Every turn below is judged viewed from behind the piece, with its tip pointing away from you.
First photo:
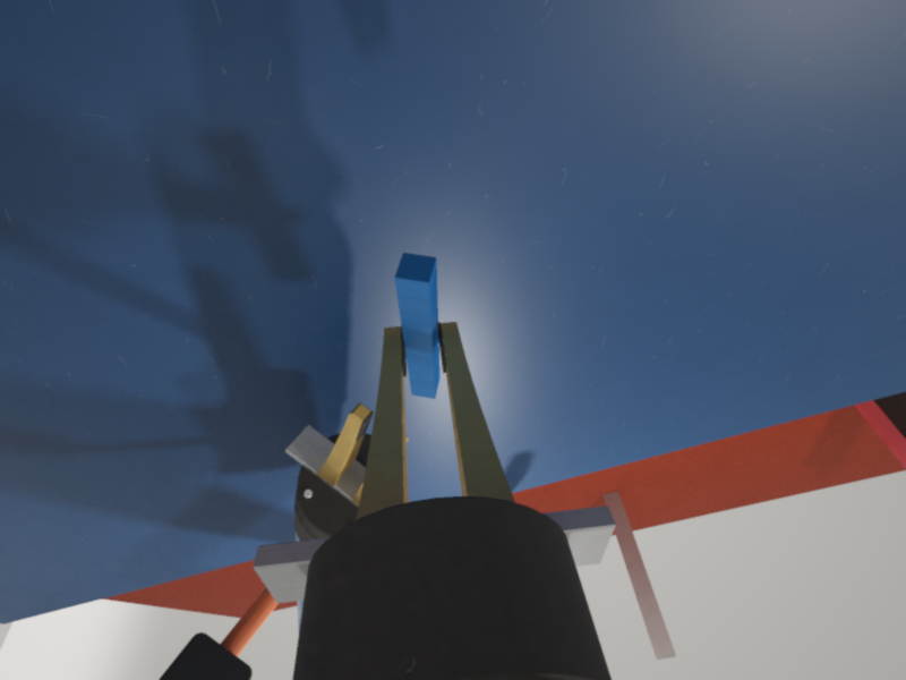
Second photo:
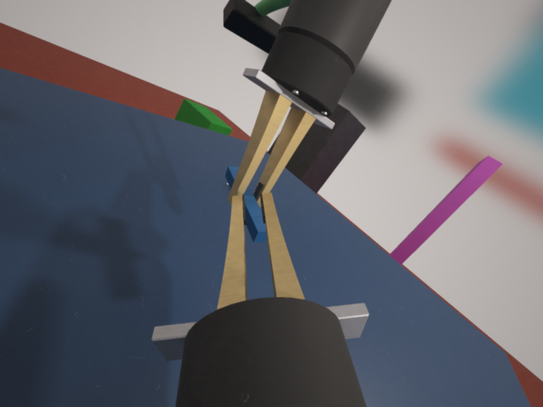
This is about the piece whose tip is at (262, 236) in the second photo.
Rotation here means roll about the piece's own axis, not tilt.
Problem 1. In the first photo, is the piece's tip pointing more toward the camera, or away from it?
Away
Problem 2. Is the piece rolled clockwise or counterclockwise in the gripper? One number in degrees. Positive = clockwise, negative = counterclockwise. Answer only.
17.1
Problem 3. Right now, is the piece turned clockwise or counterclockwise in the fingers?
Clockwise
